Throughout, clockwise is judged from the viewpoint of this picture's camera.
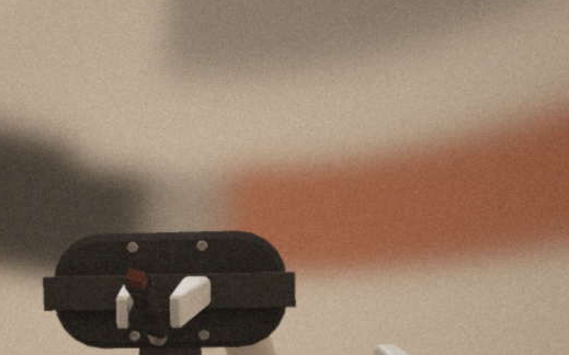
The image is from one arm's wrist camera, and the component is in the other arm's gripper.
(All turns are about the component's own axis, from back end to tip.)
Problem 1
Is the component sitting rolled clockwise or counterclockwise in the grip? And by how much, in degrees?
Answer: clockwise, 17.6°
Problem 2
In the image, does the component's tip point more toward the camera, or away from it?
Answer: toward
